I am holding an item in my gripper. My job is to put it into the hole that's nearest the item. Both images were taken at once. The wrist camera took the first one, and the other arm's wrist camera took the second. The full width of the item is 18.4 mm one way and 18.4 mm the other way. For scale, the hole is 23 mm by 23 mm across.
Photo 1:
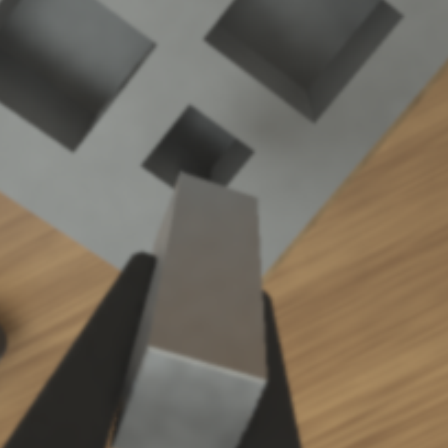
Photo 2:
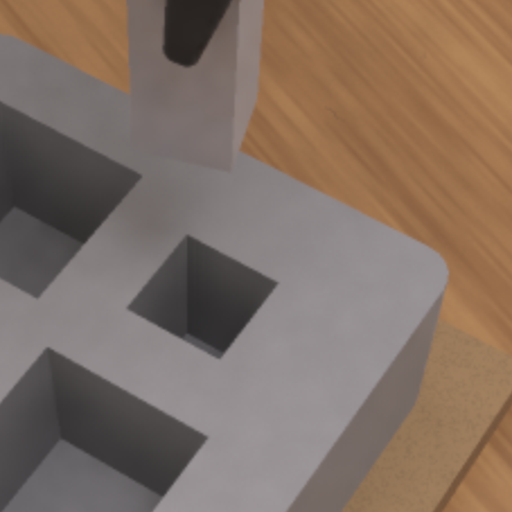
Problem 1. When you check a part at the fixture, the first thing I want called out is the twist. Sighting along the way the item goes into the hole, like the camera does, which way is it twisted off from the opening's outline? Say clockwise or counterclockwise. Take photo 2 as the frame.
counterclockwise

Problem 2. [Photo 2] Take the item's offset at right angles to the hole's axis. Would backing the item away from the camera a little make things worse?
Yes

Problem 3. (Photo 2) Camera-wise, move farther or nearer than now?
Nearer
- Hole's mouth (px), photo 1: (197, 158)
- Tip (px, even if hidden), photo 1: (205, 219)
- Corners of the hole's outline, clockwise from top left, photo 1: (189, 103), (255, 151), (206, 211), (140, 165)
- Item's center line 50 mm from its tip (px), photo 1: (194, 341)
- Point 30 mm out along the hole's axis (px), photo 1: (190, 200)
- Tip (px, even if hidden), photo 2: (195, 125)
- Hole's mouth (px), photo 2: (202, 295)
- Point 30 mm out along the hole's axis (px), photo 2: (204, 199)
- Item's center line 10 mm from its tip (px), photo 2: (196, 84)
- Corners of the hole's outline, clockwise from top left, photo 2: (186, 234), (279, 282), (219, 359), (125, 308)
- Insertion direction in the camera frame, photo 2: [-0.02, 0.43, 0.90]
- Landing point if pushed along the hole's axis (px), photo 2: (194, 278)
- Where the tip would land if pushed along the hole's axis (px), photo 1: (214, 154)
